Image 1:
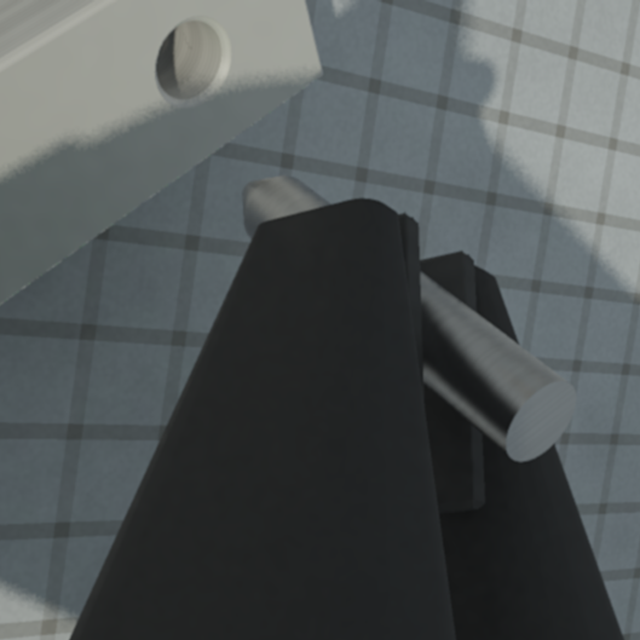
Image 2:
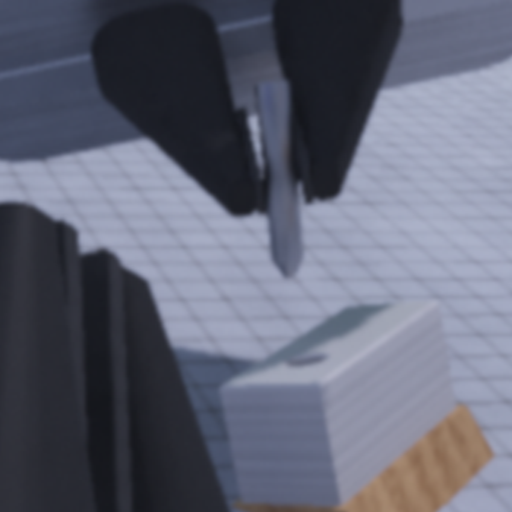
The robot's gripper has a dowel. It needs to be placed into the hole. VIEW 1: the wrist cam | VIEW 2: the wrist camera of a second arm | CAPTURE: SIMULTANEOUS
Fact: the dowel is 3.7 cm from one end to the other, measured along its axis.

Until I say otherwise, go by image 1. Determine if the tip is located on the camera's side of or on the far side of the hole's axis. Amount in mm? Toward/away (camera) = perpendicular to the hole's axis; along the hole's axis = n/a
0.6 mm to the camera's side

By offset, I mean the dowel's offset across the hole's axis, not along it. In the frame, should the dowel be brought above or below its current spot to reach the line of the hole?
Above

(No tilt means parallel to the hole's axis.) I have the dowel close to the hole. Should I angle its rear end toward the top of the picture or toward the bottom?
Top

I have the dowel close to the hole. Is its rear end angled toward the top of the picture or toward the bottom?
Bottom

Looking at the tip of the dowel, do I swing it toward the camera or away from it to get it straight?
Toward
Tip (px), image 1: (252, 191)
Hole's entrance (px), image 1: (193, 62)
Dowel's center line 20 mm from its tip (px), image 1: (390, 301)
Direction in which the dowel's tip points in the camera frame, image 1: [-0.62, -0.49, 0.61]
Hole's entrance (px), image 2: (305, 359)
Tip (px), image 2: (289, 278)
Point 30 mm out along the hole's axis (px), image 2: (277, 205)
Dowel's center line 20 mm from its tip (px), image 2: (280, 173)
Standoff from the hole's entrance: 14.5 mm
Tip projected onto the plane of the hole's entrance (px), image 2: (302, 350)
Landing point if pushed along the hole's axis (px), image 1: (152, 134)

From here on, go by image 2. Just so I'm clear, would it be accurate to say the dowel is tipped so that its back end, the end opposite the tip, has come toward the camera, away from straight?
No

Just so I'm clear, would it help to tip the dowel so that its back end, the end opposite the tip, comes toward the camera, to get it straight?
Yes

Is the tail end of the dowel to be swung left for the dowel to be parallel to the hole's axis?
Yes

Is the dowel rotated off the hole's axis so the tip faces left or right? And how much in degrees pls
5 deg left
